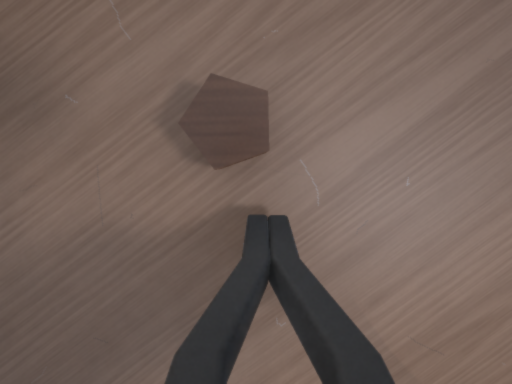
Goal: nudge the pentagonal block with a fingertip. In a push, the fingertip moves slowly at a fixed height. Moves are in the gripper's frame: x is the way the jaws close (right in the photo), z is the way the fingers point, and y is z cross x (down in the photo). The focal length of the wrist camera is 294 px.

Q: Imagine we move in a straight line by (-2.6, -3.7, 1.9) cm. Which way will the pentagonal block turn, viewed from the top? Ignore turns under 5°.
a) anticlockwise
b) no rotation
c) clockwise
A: c
